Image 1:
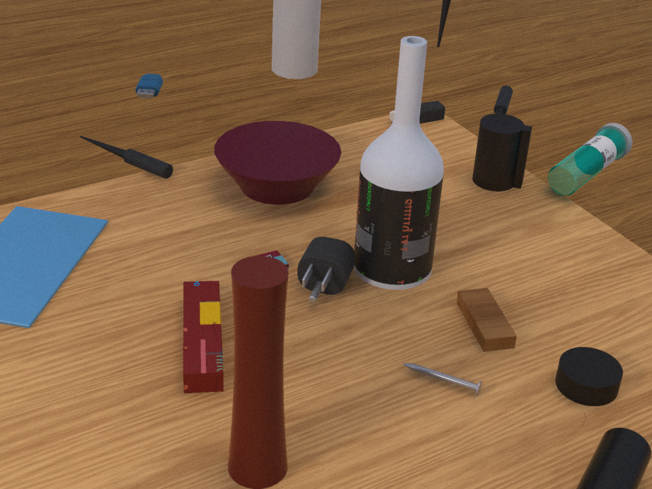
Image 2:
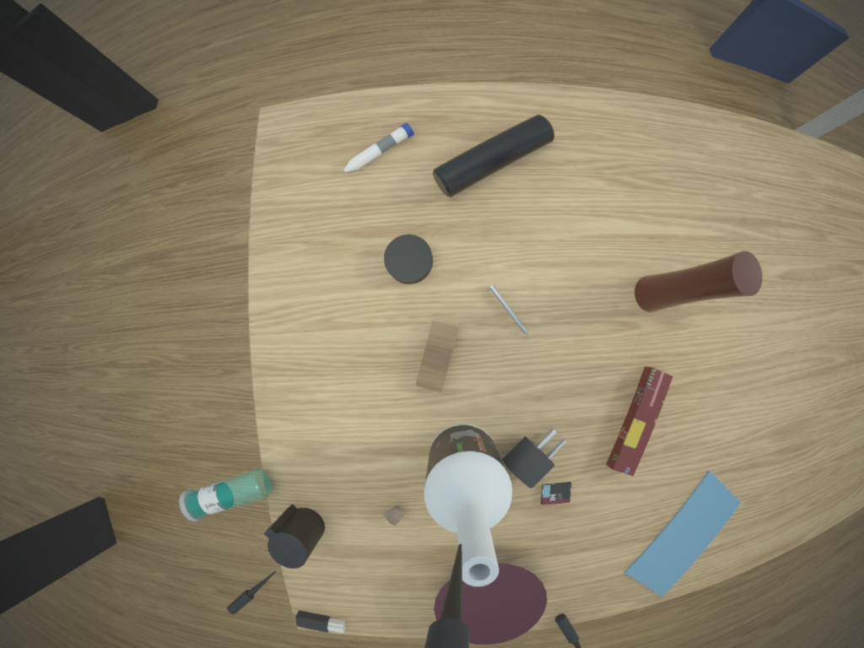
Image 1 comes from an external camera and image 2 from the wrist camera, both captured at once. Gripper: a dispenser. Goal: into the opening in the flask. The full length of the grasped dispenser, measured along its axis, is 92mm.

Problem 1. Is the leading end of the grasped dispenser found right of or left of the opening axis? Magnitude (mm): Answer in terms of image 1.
14.4 mm right
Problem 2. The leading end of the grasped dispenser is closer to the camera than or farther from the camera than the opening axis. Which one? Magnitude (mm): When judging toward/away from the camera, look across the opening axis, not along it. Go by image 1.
6.9 mm closer
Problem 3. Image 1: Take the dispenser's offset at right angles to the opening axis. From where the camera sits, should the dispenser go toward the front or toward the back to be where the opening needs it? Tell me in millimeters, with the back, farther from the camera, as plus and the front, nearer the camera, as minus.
+6.9 mm
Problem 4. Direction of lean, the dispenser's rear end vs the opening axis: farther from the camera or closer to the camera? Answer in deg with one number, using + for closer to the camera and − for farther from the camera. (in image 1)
-3.2
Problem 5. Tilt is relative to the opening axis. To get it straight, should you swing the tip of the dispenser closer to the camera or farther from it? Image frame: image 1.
farther
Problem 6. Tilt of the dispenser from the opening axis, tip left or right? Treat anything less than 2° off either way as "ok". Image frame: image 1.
left
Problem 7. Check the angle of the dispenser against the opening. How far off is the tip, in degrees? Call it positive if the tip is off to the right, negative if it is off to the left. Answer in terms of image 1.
-4.1°
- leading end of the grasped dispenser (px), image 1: (438, 46)
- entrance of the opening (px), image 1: (414, 40)
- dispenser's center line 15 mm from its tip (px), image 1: (442, 22)
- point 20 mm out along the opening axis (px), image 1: (417, 8)
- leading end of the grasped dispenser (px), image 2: (460, 545)
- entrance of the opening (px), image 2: (479, 572)
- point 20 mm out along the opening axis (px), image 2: (483, 601)
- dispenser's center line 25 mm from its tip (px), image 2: (455, 581)
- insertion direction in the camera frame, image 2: [0.02, 0.02, 1.00]
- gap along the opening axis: 0.2 mm
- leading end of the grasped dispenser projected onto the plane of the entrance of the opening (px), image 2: (460, 544)
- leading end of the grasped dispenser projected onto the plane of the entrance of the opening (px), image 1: (438, 47)
